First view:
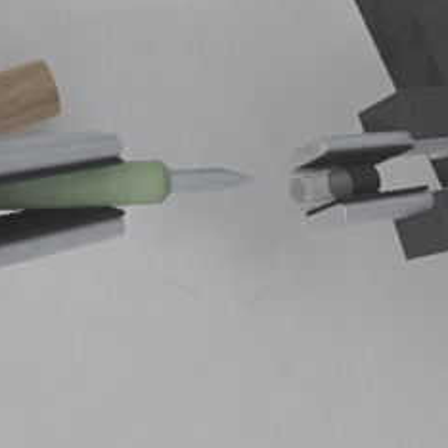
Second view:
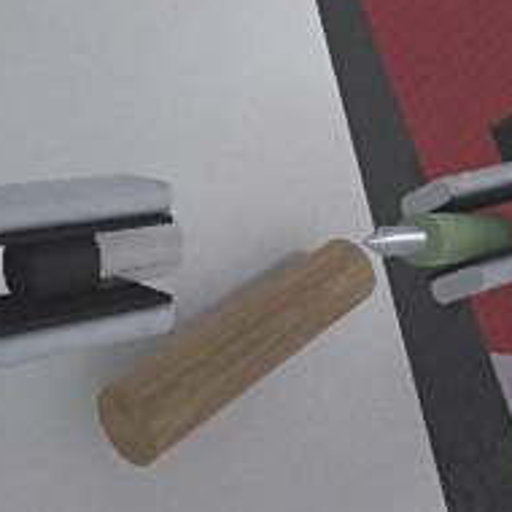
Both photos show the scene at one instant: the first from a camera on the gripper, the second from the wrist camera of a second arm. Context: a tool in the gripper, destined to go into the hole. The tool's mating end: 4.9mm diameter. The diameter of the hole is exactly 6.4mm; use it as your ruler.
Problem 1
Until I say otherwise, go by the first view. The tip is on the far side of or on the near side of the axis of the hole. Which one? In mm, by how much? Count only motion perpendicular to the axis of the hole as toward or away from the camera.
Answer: near side, 17.8 mm
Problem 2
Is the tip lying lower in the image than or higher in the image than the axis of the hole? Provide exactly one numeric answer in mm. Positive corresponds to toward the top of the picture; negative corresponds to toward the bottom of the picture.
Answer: 4.4
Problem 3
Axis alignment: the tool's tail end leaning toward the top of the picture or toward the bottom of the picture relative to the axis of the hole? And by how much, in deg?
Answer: up, 6 degrees
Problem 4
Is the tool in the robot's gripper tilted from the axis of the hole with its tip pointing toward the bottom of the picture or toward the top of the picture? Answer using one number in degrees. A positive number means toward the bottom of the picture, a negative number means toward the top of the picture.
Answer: 6
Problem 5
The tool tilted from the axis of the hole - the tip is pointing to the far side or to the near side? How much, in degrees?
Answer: near side, 18 degrees
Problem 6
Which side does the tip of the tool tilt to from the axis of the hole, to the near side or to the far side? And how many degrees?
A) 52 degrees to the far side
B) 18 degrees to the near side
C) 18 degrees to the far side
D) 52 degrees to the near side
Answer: B
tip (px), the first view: (252, 178)
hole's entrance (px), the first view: (297, 190)
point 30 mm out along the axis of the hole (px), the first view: (198, 206)
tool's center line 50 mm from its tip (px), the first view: (18, 187)
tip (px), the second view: (364, 242)
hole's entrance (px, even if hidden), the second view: (165, 241)
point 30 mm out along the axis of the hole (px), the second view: (308, 216)
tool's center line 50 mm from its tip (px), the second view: (479, 236)
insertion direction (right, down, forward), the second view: [-0.79, 0.03, -0.62]
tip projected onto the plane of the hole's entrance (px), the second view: (237, 270)
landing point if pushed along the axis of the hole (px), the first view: (340, 165)
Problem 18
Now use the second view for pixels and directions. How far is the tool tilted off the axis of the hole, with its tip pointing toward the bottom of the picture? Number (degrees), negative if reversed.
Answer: -4
